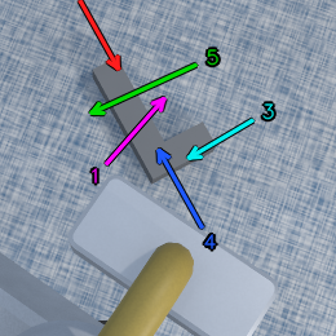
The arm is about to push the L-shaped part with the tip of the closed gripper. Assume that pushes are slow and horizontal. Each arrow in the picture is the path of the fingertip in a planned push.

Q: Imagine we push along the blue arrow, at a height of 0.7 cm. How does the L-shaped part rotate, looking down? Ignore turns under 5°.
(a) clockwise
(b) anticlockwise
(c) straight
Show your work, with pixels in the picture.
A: The push goes from (201, 226) to (159, 150).
In the picture, it goes mostly up.
The center of mass is at (148, 127).
The push's line passes through the center of mass.
Pushing up, through the center of mass, slides it with almost no turn.
Answer: c
